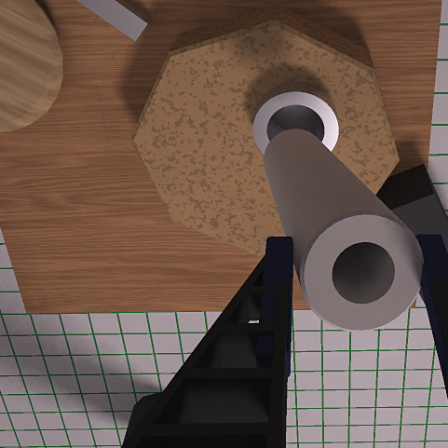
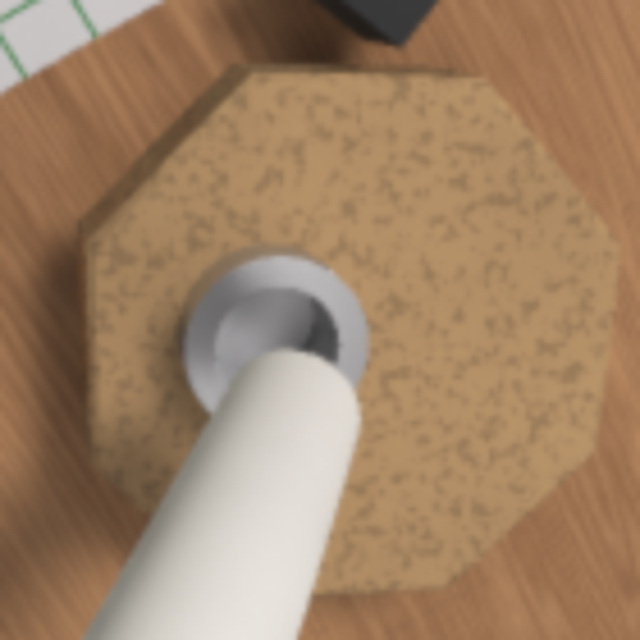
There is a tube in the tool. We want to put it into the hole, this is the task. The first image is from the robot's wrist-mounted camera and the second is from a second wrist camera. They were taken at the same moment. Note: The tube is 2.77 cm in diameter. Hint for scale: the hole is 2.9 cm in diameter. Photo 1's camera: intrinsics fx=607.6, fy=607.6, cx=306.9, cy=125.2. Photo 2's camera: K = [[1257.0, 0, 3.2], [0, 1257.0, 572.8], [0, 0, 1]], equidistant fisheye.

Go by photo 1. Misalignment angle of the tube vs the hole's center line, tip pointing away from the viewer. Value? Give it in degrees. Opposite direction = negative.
20
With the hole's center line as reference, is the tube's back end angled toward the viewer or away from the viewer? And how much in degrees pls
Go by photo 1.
20° toward
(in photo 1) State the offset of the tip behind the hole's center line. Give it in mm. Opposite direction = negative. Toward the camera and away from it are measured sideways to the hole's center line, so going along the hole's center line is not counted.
-5
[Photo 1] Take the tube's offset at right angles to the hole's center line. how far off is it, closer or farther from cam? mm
closer, 5 mm
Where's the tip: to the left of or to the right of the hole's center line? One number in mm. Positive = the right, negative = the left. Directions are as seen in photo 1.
0
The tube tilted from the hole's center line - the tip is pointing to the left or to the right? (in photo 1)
Left
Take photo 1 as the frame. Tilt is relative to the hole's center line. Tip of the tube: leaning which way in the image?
Left
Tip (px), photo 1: x=294, y=159
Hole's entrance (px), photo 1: x=295, y=130
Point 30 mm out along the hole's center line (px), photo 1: x=294, y=161
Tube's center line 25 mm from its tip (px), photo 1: x=301, y=171
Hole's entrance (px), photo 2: x=277, y=348
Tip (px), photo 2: x=291, y=415
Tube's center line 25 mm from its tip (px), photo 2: x=269, y=467
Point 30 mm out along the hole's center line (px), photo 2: x=307, y=391
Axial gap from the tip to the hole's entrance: 38 mm
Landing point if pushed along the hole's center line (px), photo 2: x=256, y=358
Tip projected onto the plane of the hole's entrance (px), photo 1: x=296, y=121
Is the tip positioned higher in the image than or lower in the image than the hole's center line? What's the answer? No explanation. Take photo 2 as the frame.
Lower
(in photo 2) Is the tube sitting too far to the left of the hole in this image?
Yes
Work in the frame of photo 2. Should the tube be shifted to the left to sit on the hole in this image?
No
